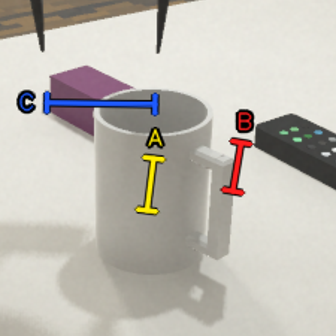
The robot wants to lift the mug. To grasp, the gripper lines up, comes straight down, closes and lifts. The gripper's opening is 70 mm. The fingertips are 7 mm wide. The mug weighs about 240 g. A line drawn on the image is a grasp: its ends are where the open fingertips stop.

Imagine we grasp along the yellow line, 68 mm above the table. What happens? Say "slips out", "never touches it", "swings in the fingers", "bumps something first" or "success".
success
